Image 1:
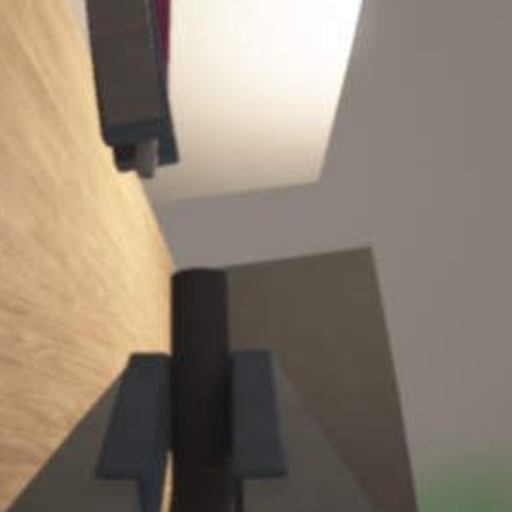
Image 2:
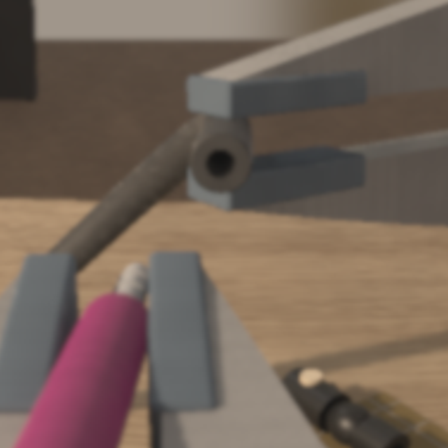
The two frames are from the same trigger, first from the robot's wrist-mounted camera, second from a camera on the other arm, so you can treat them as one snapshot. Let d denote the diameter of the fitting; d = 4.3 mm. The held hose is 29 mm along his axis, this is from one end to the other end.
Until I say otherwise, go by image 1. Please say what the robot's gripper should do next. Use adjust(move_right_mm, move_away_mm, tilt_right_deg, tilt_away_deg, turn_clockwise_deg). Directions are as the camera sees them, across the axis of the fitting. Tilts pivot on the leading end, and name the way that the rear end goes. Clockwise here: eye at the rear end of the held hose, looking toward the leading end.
adjust(-9.3, 10.9, 0, 0, 0)
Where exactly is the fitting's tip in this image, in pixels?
(145, 176)
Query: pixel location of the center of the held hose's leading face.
(199, 275)
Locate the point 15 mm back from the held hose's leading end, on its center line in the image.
(201, 369)
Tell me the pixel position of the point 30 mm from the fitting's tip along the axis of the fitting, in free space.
(142, 337)
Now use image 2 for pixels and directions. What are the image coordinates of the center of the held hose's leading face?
(220, 164)
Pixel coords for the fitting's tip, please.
(137, 274)
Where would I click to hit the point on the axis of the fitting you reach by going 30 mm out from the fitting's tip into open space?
(161, 215)
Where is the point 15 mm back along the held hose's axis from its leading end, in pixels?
(223, 145)
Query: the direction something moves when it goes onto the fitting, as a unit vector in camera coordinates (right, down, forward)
[-0.11, 0.08, -0.99]
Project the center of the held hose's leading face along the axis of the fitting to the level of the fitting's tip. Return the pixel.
(214, 199)
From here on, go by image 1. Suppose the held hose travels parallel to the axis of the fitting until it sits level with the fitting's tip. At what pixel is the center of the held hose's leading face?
(198, 150)
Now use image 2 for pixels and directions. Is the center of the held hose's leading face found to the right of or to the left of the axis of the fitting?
right
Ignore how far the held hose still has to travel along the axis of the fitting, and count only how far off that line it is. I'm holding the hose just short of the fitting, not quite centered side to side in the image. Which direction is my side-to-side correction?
Leftward.
